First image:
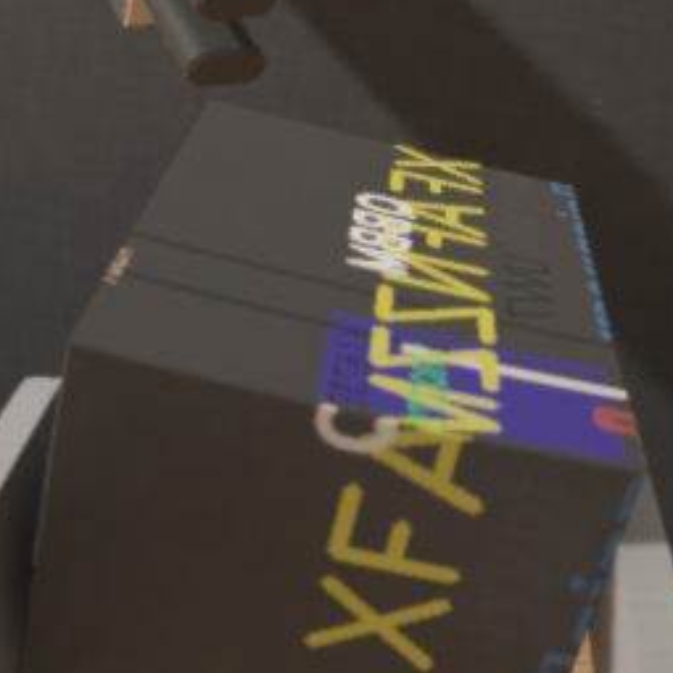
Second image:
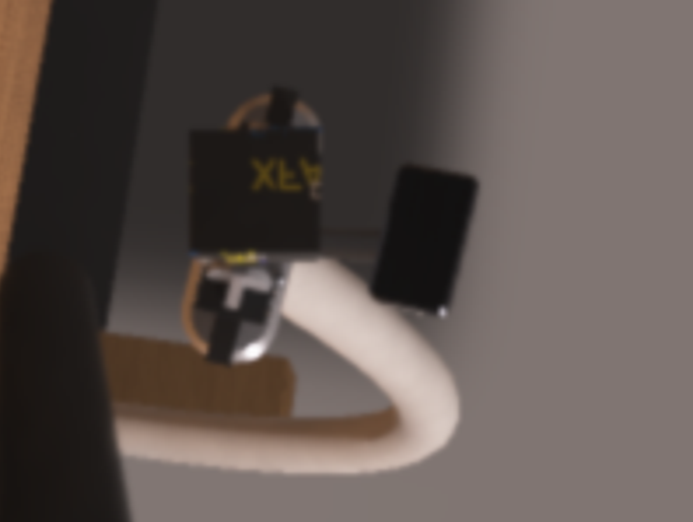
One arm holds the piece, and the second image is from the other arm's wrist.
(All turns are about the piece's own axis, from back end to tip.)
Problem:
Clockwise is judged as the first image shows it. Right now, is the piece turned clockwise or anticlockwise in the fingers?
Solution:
Clockwise
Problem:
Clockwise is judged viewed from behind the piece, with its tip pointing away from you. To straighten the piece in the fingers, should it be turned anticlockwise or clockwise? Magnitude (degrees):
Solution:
14° anticlockwise
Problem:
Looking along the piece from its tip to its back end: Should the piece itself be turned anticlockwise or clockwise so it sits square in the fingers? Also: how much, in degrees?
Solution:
14° clockwise
